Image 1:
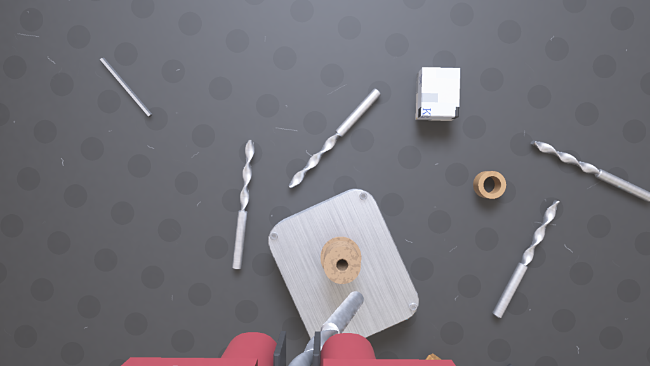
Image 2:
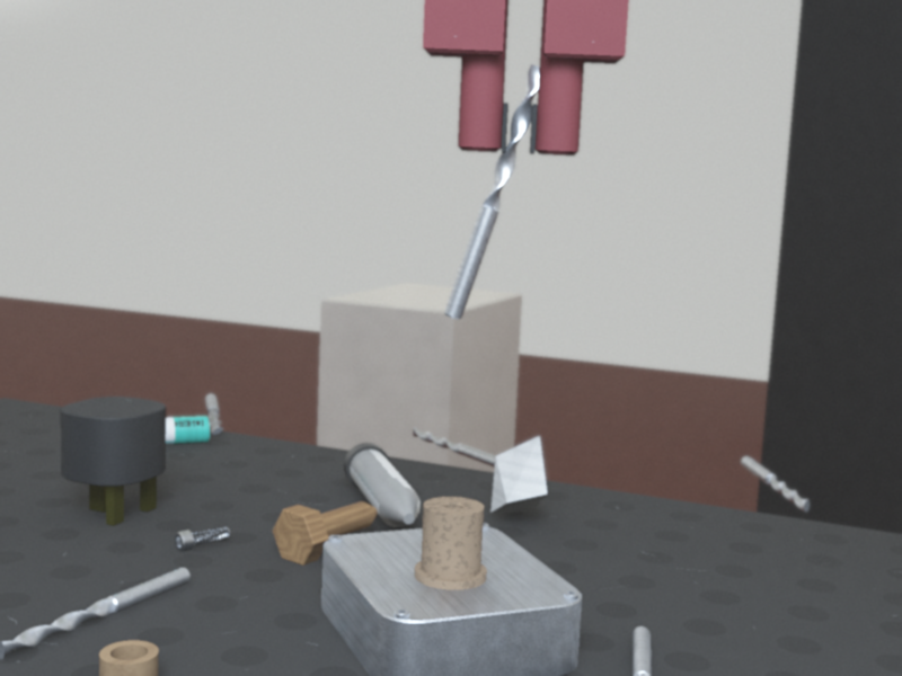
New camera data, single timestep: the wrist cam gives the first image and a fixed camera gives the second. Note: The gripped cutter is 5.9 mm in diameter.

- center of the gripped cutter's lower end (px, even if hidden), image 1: x=356, y=298
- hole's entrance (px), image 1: x=342, y=265
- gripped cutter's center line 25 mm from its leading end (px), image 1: x=339, y=320
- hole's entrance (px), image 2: x=453, y=505
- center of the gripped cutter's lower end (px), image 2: x=452, y=316
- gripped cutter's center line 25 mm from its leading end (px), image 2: x=478, y=241
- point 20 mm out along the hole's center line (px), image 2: x=456, y=444
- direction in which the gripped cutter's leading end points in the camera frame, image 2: [-0.33, 0.93, 0.15]
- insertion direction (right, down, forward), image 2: [-0.04, 0.99, 0.15]
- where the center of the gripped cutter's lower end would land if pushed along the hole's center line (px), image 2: x=443, y=505
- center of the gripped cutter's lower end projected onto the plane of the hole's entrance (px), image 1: x=348, y=265

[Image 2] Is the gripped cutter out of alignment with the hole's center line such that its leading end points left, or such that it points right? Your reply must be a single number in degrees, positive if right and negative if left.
-17

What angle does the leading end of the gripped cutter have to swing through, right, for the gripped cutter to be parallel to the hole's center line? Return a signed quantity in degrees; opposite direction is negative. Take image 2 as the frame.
17

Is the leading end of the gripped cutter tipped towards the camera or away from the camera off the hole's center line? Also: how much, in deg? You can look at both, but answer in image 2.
0°

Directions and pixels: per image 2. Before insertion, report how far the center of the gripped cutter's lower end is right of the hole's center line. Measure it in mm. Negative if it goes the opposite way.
-3.2
